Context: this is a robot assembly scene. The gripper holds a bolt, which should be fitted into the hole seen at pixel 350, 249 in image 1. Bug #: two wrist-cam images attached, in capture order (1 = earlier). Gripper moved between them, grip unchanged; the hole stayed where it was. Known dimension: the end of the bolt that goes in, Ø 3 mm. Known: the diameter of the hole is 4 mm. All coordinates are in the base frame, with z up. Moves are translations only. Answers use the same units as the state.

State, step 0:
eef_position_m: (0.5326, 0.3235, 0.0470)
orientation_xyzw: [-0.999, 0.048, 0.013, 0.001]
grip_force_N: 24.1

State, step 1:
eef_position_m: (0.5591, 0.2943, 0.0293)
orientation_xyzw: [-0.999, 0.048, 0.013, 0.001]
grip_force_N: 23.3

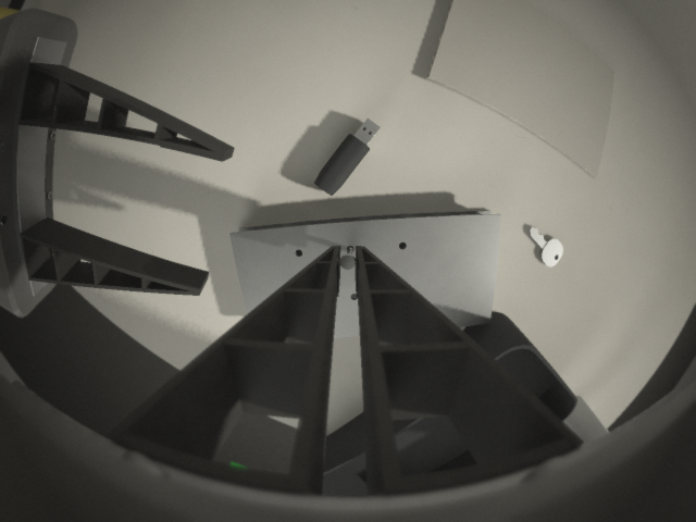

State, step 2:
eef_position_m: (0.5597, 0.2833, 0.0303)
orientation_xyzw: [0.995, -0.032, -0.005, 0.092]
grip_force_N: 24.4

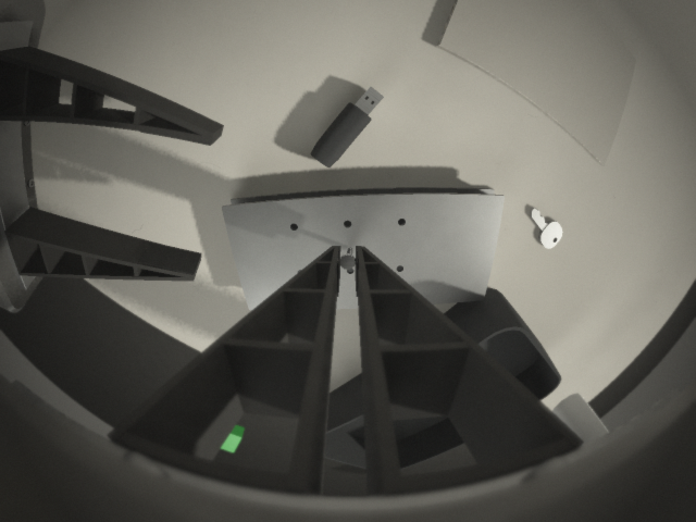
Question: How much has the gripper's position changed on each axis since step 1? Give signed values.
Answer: (0.0006, -0.0110, 0.0010)

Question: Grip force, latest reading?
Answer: 24.4 N

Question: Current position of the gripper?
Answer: (0.5597, 0.2833, 0.0303)
